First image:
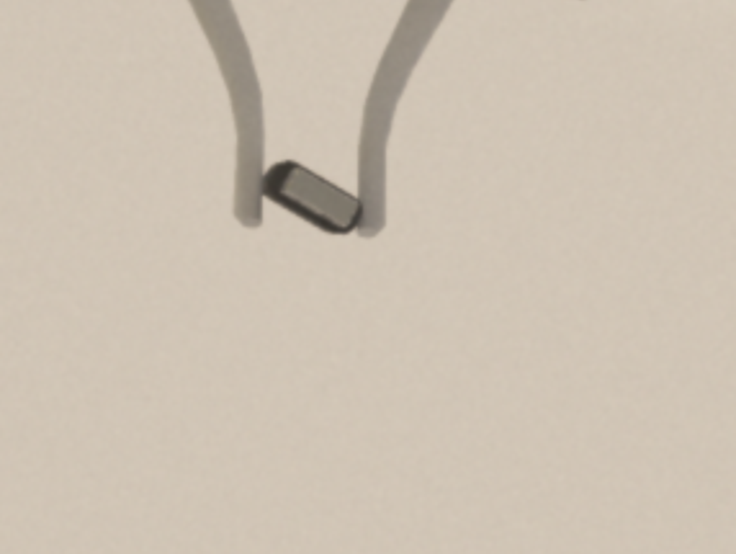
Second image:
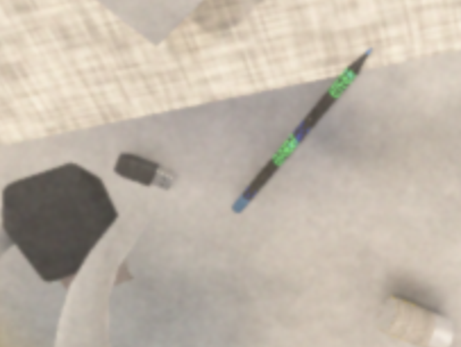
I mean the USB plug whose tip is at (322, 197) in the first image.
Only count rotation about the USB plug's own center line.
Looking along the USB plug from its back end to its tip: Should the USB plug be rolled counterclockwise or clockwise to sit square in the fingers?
clockwise
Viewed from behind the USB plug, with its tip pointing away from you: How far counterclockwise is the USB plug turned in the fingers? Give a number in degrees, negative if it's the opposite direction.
25
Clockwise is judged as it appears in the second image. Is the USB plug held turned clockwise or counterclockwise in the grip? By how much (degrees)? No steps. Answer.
counterclockwise, 25 degrees
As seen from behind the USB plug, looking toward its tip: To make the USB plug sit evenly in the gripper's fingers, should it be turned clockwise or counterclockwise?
clockwise
